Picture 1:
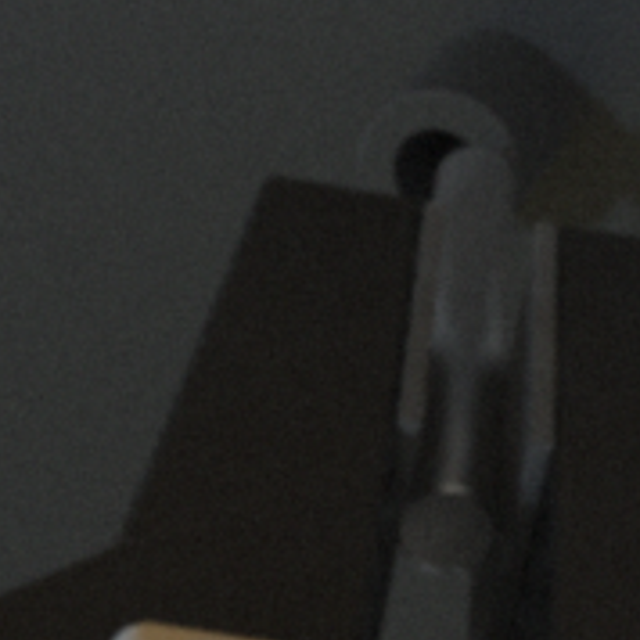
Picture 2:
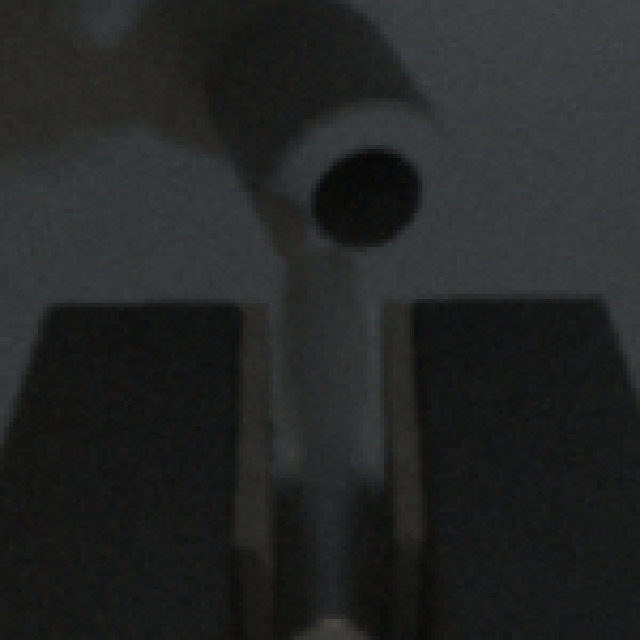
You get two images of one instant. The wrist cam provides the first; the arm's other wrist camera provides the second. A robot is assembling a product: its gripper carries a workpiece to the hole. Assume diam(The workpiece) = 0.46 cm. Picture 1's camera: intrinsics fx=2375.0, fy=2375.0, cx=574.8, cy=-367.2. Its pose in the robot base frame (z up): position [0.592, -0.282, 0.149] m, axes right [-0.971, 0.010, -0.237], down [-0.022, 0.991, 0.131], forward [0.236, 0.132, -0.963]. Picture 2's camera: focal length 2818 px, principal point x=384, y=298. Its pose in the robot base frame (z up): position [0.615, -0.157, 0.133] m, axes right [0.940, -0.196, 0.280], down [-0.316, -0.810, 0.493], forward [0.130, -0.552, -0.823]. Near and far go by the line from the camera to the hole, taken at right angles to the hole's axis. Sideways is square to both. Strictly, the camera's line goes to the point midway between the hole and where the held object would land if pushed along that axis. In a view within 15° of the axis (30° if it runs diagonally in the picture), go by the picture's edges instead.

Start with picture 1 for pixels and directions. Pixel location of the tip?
x=476, y=180

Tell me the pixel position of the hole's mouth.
x=437, y=173

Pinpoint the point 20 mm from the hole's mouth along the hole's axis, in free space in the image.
x=327, y=305

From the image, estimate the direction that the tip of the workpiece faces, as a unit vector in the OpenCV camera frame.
[0.00, -0.26, 0.97]

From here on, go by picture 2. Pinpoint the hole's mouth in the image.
x=367, y=199

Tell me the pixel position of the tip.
x=325, y=287

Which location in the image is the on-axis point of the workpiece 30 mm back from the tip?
x=330, y=626

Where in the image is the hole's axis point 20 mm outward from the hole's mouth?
x=492, y=410

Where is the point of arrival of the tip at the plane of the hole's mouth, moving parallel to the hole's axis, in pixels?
x=303, y=246

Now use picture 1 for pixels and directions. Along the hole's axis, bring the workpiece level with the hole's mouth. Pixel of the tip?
x=495, y=155

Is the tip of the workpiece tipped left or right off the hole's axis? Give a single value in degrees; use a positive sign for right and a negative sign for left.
-14

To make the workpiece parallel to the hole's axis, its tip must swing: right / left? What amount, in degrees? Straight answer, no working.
Right, 14°

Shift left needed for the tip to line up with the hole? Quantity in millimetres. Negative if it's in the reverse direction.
3.7

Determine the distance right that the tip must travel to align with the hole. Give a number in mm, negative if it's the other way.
-3.7

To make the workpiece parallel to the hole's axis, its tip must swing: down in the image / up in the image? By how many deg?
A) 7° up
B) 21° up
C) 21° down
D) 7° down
D

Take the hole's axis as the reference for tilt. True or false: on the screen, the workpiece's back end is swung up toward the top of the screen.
False

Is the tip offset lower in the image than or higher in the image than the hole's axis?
Higher

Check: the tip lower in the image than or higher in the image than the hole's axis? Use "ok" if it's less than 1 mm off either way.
Higher
